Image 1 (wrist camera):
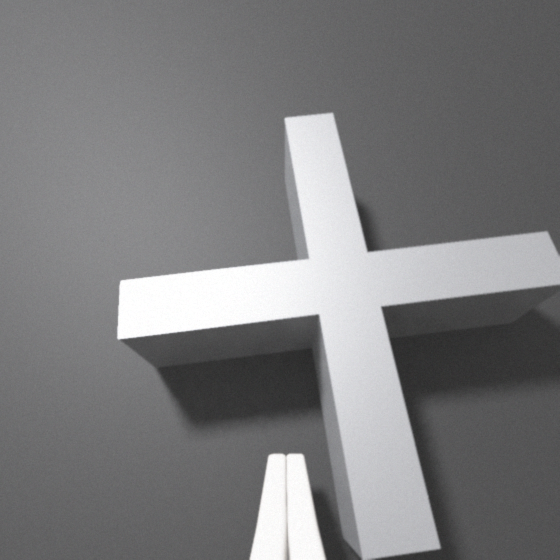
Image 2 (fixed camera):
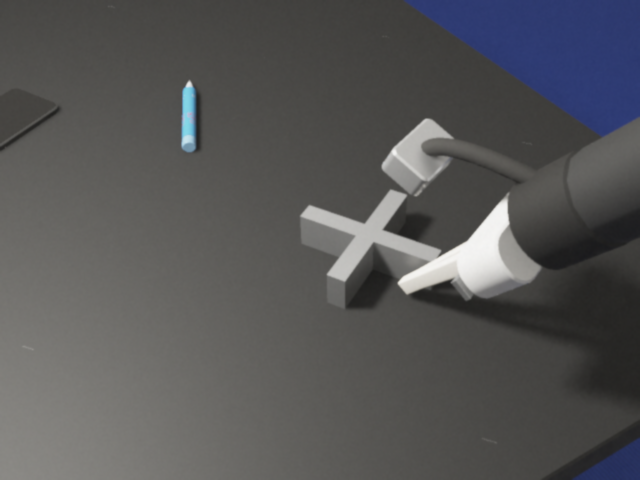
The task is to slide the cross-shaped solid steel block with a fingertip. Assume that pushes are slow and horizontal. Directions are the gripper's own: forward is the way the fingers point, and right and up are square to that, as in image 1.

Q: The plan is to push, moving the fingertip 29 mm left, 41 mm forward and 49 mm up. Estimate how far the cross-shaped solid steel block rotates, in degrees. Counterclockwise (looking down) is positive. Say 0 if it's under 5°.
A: -25
